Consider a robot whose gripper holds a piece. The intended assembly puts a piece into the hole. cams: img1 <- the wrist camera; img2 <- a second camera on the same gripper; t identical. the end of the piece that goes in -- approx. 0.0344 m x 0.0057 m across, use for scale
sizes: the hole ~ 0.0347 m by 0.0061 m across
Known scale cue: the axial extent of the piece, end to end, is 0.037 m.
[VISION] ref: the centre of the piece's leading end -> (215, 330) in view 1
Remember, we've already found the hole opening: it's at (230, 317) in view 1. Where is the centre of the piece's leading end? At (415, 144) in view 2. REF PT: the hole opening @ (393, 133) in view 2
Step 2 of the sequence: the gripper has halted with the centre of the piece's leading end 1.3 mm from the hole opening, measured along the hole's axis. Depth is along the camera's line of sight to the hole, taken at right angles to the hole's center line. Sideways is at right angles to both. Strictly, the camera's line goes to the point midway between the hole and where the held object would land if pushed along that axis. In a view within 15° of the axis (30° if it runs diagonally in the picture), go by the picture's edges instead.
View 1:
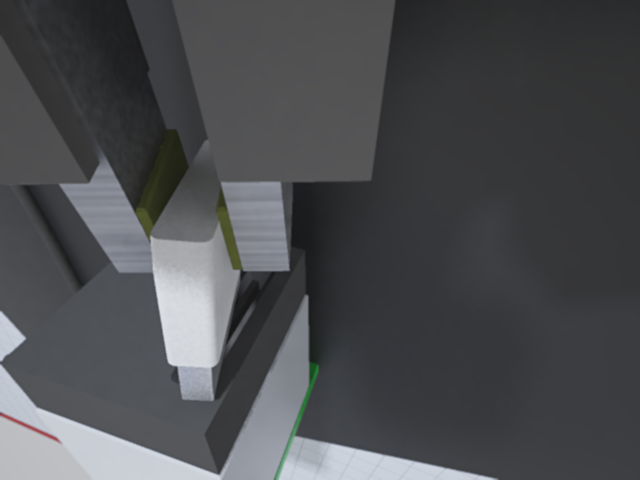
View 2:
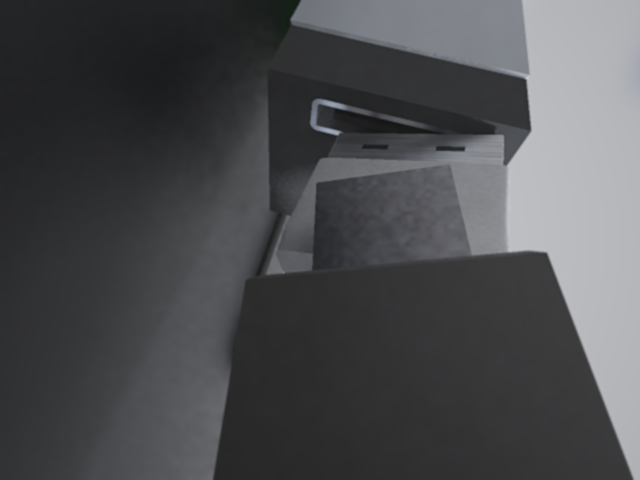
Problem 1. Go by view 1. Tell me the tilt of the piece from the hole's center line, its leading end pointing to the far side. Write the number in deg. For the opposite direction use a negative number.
-1
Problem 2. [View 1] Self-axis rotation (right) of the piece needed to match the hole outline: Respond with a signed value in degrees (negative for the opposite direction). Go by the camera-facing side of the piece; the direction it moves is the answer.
-18
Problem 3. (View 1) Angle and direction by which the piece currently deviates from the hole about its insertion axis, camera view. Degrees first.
18° counterclockwise
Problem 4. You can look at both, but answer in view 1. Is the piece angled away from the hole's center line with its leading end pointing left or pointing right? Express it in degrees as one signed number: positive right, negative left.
-7
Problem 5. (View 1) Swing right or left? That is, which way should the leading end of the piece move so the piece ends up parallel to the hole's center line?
right
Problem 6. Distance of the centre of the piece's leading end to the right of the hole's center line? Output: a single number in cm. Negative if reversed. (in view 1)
-0.37
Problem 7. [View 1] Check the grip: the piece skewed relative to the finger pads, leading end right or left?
left
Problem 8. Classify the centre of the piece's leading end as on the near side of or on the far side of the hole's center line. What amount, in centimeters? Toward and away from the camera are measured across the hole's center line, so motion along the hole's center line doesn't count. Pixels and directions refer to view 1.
near side, 0.39 cm
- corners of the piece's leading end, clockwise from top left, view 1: (217, 278), (240, 279), (213, 401), (181, 400)
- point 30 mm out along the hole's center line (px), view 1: (208, 209)
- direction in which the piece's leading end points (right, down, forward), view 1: [-0.12, 0.81, 0.57]
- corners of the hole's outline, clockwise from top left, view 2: (317, 103), (477, 141), (465, 161), (315, 125)
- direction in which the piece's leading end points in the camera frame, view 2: [0.31, -0.73, 0.61]
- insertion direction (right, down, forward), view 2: [0.23, -0.80, 0.55]
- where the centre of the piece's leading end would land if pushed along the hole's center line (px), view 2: (416, 140)
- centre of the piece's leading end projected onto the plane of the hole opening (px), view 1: (216, 333)
